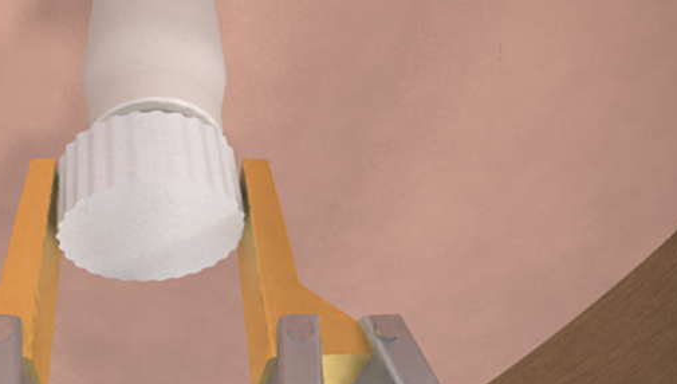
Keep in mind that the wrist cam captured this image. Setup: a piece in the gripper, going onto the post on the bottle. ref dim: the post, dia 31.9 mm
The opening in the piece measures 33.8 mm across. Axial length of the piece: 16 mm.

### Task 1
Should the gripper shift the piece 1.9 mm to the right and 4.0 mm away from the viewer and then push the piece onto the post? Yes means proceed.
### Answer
No. Swing the piece's rear end 4° to the left and 6° toward the viewer, pivoting on its leading end. Then make that move, and push it straight on.

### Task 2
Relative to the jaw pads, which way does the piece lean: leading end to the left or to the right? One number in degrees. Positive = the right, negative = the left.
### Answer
-4

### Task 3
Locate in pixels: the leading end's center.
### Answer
[146, 171]

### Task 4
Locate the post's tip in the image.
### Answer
[155, 152]

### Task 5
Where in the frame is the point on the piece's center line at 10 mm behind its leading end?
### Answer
[149, 210]

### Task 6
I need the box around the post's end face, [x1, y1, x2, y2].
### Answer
[88, 101, 221, 196]

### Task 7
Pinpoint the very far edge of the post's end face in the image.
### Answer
[155, 197]

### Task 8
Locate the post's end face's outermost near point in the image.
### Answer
[155, 100]

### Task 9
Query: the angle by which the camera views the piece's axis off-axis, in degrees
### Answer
52

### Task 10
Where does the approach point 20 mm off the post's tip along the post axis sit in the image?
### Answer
[156, 219]

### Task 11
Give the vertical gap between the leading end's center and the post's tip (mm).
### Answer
10.0

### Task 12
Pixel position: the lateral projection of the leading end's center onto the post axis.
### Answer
[155, 184]

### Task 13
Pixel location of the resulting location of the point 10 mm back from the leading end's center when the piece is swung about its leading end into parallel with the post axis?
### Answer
[146, 207]

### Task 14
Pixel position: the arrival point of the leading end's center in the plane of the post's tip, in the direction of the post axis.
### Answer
[146, 139]

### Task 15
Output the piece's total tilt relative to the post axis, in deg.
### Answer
7
